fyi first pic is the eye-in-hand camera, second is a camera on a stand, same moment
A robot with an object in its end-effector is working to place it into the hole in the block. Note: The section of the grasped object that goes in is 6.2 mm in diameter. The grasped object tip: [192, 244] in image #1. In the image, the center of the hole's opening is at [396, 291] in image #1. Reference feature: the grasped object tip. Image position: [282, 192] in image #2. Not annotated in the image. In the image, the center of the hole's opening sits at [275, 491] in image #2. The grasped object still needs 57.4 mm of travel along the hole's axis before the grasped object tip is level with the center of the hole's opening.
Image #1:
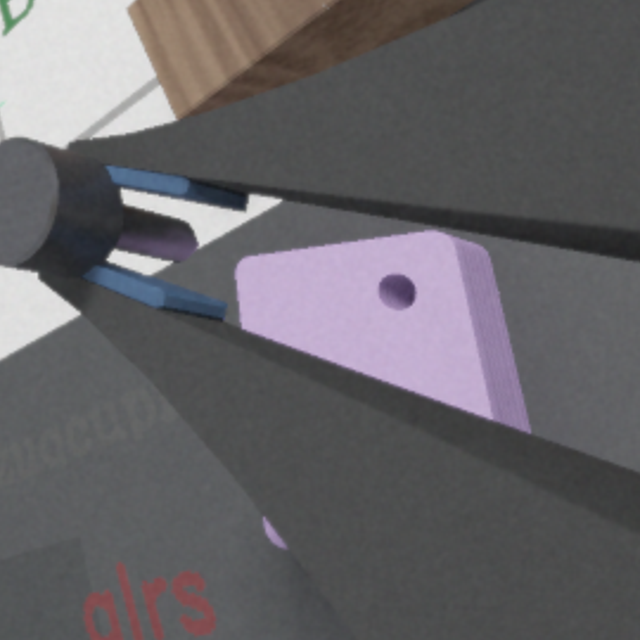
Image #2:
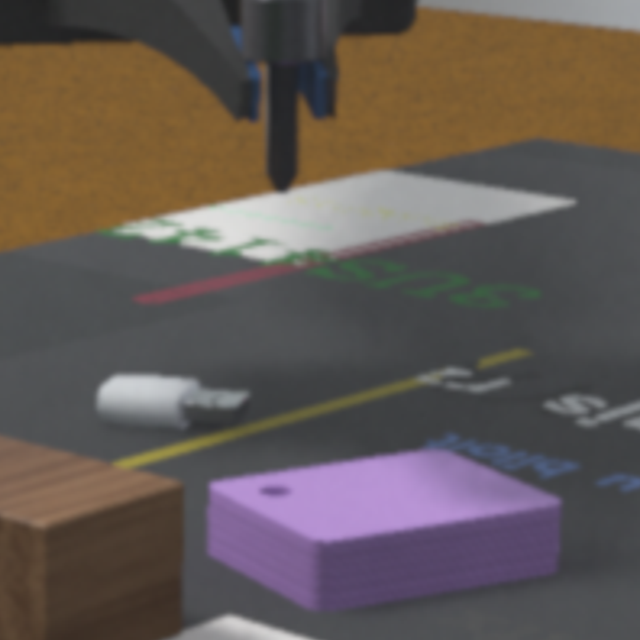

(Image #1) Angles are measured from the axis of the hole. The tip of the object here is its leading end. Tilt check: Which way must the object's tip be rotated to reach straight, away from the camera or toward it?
The tip must be rotated 3° toward the camera.
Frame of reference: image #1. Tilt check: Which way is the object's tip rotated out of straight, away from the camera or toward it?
The tip is rotated 3° away from the camera.
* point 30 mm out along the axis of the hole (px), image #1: [301, 269]
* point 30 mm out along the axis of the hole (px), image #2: [279, 337]
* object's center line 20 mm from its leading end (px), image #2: [282, 83]
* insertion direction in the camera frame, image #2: [0.02, 0.95, 0.31]
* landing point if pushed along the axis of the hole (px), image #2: [275, 490]
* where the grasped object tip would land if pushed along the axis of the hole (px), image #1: [397, 291]
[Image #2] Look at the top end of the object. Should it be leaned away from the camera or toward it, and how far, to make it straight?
Toward the camera, 3 degrees
